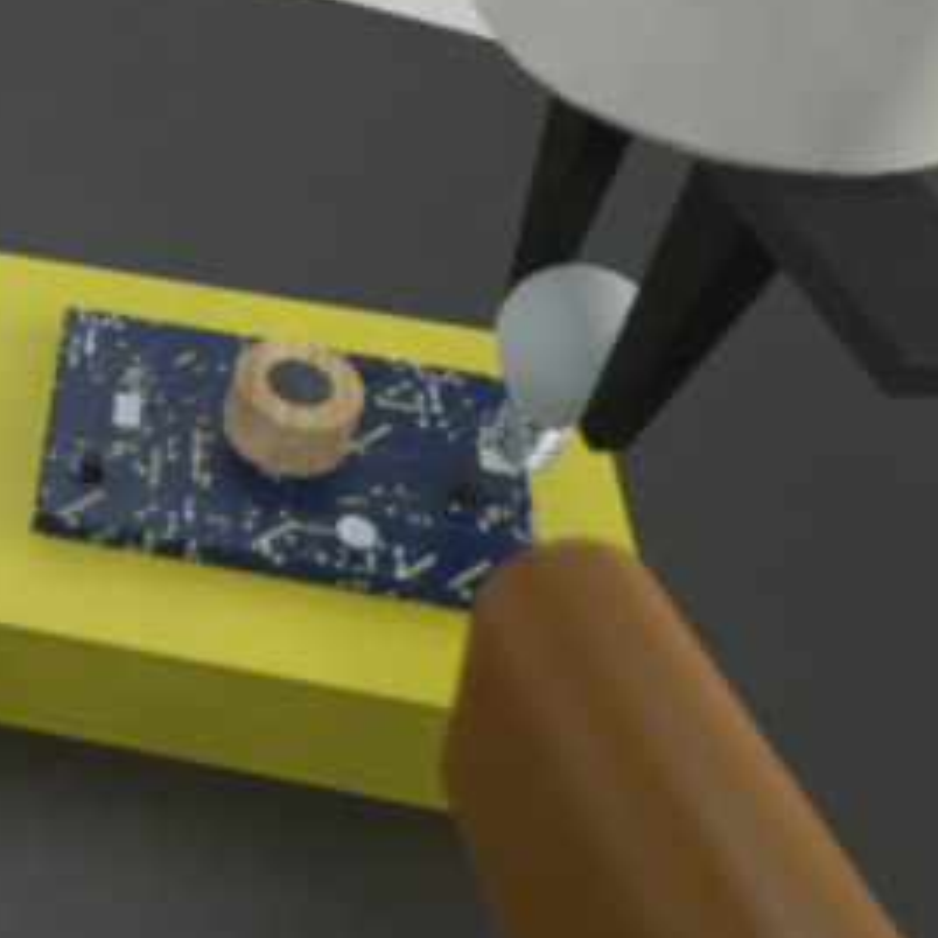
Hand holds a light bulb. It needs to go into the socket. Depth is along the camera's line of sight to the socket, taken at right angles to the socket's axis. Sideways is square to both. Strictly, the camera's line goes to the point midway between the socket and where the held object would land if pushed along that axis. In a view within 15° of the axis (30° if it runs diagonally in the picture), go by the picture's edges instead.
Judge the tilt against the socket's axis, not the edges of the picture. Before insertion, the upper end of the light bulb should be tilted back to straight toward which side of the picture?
Left
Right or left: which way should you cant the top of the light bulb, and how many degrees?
Left, 2 degrees
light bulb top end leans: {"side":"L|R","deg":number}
{"side":"R","deg":2}
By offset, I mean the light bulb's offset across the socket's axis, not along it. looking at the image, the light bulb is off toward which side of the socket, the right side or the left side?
the right side
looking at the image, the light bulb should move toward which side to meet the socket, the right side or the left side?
the left side
